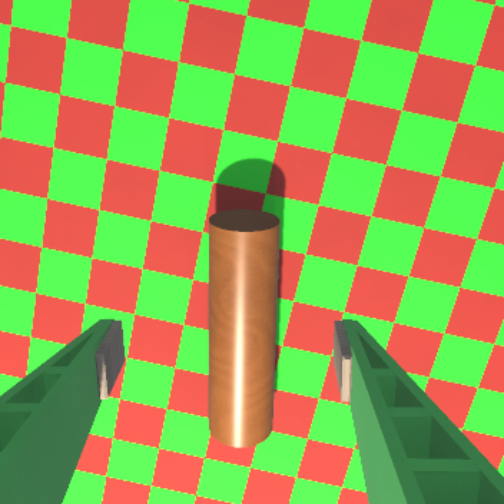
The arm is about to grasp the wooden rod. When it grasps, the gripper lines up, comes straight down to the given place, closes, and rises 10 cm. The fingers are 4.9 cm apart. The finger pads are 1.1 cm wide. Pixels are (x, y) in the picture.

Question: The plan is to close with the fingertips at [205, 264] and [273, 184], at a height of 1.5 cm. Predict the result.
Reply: A finger hits the wooden rod on the way in.
